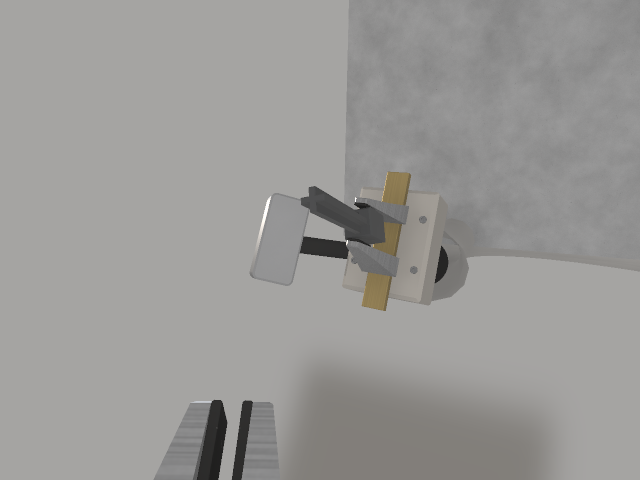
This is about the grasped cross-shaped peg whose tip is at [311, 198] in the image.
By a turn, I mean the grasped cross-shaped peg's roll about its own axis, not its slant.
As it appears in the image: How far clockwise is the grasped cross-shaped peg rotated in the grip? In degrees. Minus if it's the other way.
-16
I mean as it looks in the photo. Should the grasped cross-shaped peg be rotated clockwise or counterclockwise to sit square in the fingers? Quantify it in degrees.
clockwise, 16°
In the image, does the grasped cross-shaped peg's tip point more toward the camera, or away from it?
toward
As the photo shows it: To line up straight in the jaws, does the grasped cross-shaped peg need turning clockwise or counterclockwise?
clockwise
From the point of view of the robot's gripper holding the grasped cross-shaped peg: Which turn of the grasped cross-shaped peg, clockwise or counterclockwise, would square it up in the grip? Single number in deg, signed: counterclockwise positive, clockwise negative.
16
